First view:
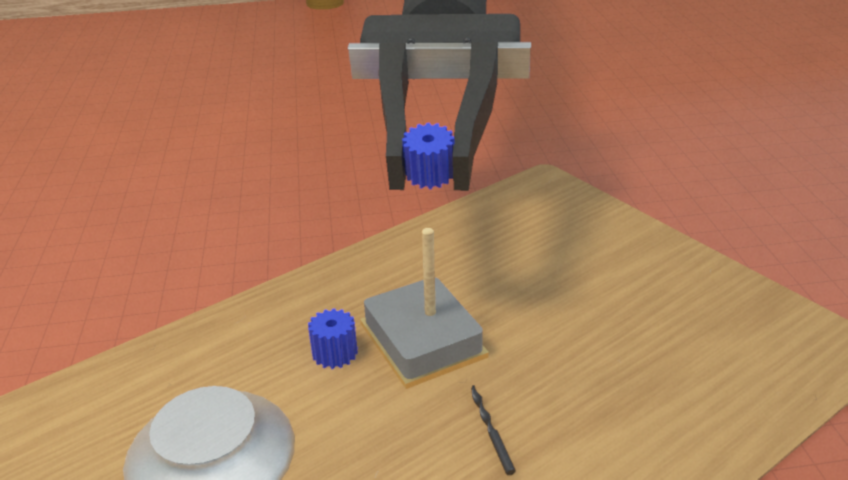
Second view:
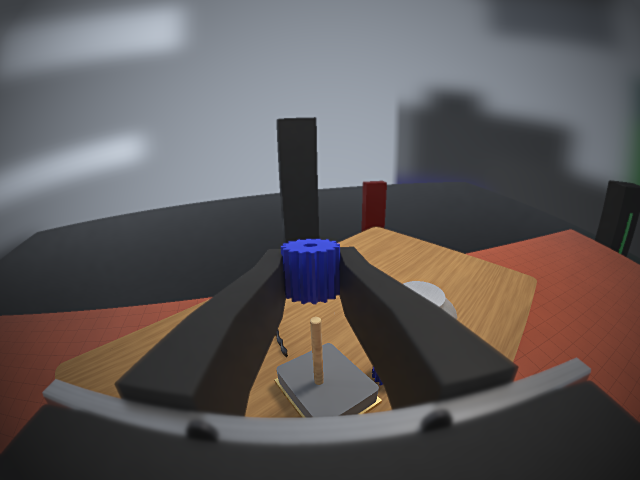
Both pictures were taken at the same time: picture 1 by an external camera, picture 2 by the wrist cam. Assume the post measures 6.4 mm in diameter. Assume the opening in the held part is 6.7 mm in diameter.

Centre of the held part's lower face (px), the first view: (430, 172)
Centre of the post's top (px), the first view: (427, 230)
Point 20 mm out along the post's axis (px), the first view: (426, 199)
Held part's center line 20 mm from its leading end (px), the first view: (428, 143)
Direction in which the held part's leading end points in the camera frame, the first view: [0.05, 0.70, 0.71]
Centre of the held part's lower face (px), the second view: (312, 292)
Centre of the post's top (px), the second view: (315, 319)
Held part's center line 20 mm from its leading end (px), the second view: (310, 251)
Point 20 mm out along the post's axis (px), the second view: (314, 290)
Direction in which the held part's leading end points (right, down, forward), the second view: [0.02, 0.97, 0.23]
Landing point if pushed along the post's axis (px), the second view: (314, 335)
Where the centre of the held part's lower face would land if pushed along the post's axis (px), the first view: (431, 217)
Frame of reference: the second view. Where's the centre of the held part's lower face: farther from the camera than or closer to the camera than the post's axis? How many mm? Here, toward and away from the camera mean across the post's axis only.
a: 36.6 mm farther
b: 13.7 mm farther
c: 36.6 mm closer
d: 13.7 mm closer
d
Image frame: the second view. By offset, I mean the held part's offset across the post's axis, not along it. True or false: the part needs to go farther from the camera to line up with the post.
True
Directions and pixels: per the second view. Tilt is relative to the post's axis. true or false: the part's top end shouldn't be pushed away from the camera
true
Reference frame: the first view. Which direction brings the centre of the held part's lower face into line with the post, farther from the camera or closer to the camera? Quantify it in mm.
Closer, 13.5 mm
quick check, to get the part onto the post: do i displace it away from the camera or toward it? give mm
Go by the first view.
toward the camera, 13.5 mm
